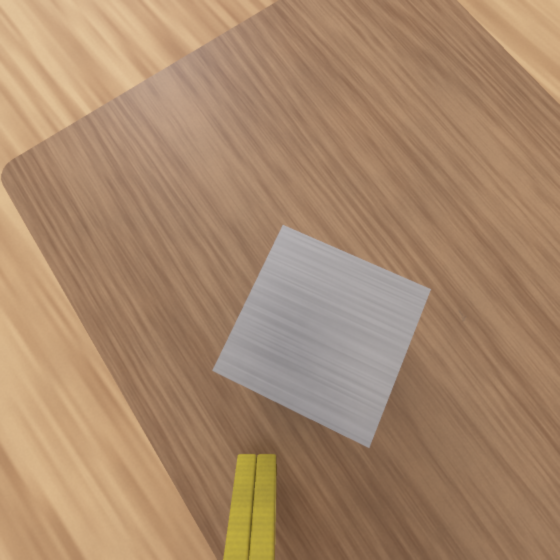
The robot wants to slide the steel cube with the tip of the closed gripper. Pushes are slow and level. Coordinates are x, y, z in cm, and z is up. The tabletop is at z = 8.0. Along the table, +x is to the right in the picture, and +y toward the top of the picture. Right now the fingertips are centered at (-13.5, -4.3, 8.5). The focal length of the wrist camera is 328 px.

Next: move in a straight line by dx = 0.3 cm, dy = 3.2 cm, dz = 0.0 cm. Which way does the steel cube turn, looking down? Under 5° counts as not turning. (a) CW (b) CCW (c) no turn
a

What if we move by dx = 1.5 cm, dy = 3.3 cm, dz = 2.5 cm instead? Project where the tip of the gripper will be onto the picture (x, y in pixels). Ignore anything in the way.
(308, 359)
